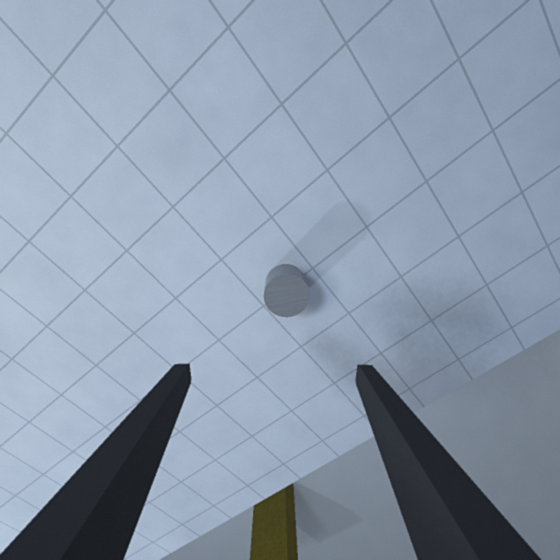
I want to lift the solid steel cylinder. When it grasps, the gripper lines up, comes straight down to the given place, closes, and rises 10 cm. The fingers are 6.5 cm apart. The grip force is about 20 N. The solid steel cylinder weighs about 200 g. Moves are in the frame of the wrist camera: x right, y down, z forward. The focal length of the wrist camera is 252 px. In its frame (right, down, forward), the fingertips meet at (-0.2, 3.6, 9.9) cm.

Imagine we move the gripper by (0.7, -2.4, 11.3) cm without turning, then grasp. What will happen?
It's held firmly, and lifts cleanly.

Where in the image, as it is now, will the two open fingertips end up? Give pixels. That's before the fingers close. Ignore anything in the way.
(247, 294) and (324, 295)
